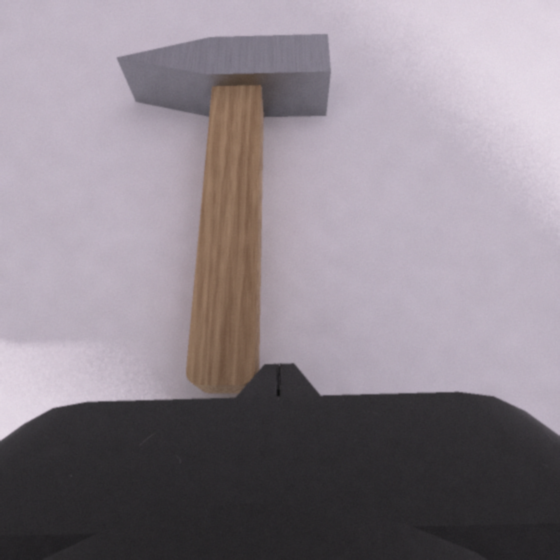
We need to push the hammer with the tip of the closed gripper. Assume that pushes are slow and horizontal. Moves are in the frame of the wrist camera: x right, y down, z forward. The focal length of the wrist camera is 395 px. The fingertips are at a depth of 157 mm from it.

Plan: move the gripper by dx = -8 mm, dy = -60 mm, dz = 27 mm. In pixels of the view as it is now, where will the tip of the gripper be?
[263, 241]

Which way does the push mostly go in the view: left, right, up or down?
up

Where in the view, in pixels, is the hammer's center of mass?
[245, 88]

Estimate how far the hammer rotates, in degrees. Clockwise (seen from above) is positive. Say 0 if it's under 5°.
0

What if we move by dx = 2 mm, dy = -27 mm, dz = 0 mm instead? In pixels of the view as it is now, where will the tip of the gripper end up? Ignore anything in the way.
[284, 316]

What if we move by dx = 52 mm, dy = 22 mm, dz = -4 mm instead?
[414, 443]

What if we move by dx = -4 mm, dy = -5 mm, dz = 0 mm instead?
[270, 373]

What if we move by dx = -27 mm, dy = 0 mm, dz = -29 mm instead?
[198, 408]
